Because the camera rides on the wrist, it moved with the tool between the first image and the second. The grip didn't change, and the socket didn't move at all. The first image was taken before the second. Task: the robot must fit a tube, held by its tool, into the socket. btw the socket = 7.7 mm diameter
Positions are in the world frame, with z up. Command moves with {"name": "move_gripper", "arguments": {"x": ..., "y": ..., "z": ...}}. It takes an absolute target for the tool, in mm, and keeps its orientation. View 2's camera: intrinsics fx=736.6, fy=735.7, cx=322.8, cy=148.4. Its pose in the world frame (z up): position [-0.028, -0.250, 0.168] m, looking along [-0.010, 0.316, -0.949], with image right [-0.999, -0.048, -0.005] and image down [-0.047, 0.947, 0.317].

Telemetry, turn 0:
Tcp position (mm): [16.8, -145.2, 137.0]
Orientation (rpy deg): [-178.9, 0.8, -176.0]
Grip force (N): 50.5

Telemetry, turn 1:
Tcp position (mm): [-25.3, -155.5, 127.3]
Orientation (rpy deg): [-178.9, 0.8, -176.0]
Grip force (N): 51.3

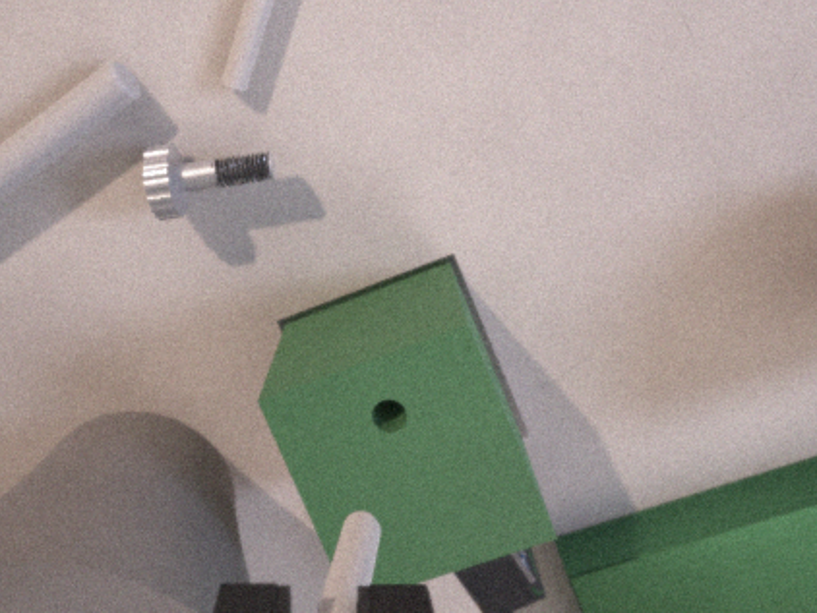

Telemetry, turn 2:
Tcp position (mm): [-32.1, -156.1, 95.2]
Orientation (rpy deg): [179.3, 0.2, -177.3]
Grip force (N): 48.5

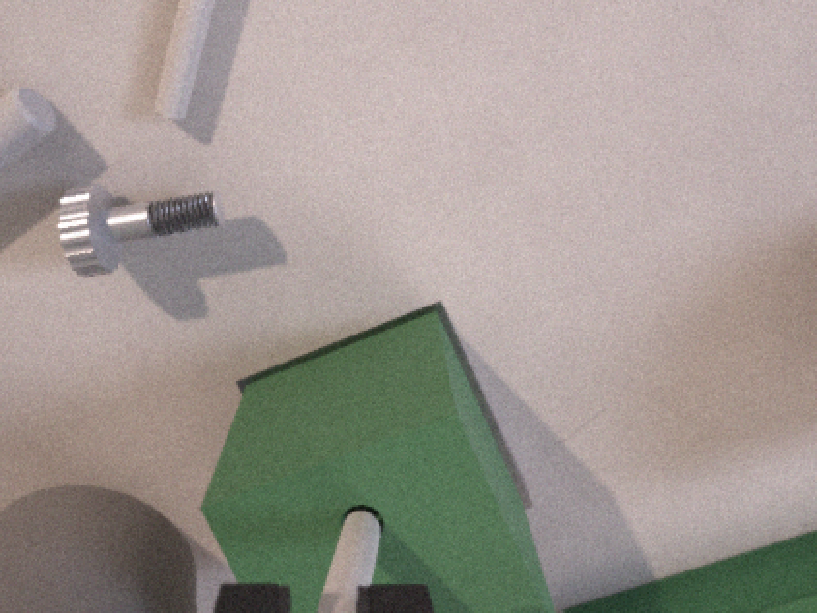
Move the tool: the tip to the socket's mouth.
{"name": "move_gripper", "arguments": {"x": -32.3, "y": -155.7, "z": 93.5}}
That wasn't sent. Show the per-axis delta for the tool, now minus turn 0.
[-48.9, -10.9, -41.8]
